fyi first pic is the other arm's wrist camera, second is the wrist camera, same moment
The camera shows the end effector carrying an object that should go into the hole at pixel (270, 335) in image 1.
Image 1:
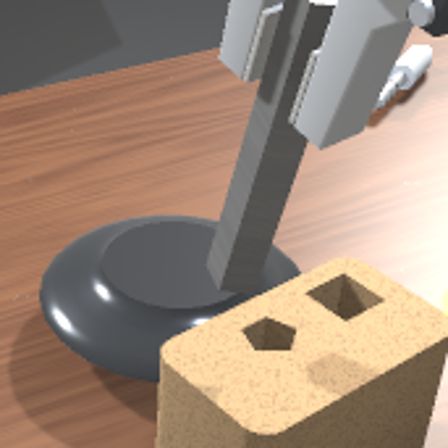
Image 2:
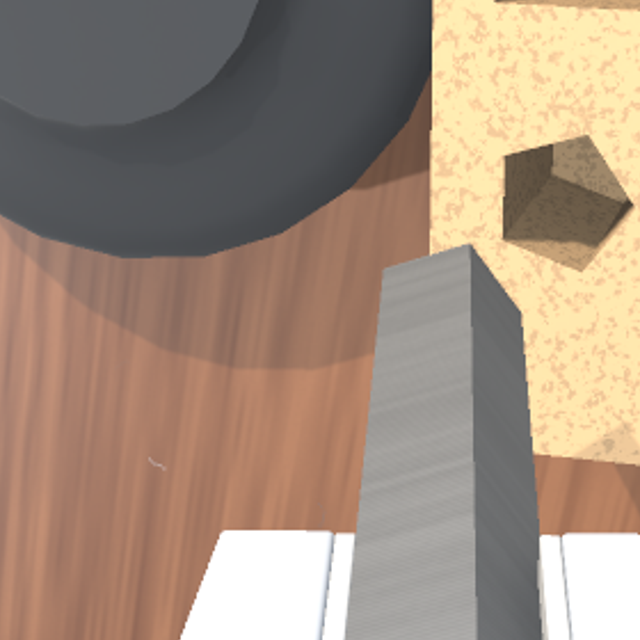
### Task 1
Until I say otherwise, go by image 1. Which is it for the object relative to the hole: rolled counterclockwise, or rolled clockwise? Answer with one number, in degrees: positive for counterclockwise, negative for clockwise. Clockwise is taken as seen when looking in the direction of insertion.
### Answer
0
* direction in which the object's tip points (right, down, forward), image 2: [0.02, -0.45, 0.89]
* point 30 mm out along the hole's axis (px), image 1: (281, 240)
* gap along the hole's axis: 1.8 cm
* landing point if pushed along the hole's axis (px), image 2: (484, 260)

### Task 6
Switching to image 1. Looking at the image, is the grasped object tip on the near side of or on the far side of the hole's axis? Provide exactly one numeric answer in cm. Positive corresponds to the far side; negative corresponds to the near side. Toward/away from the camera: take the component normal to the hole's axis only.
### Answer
0.1
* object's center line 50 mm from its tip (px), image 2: (441, 530)
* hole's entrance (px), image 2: (562, 202)
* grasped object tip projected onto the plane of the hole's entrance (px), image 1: (229, 329)
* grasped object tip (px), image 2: (445, 312)
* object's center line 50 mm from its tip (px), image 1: (284, 122)
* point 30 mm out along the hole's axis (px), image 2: (501, 288)

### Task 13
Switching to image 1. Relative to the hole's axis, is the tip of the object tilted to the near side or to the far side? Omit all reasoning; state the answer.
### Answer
far side

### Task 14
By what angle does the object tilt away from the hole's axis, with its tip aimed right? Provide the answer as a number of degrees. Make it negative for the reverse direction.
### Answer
-9
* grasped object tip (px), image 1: (234, 274)

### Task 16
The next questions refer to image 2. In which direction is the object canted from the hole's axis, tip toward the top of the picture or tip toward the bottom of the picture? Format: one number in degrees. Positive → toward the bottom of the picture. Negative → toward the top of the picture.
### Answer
-1
